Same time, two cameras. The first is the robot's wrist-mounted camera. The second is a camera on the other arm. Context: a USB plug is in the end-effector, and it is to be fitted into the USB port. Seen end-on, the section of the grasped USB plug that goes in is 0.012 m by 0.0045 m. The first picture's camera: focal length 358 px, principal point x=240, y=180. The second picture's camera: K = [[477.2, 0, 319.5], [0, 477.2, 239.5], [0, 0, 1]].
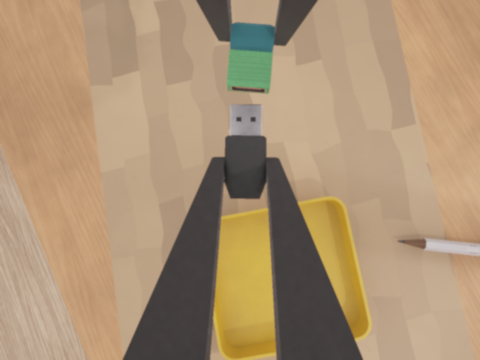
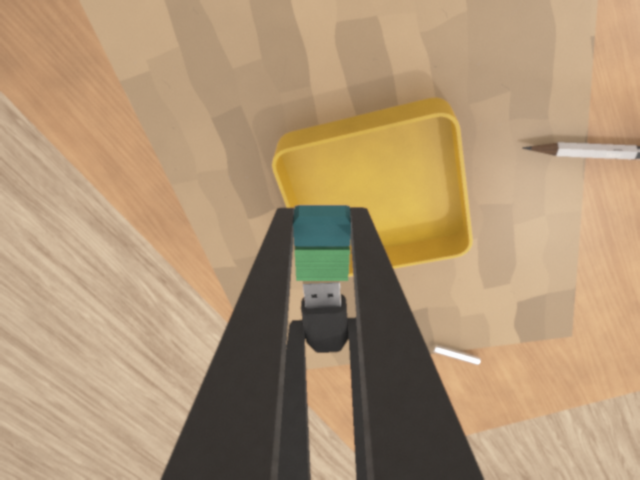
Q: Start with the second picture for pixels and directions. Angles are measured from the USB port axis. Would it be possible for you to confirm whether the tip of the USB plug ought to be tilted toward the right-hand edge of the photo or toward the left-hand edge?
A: It ought to be tilted toward the right-hand edge.
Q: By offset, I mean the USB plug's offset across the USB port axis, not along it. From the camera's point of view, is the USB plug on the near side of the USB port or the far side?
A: The far side.
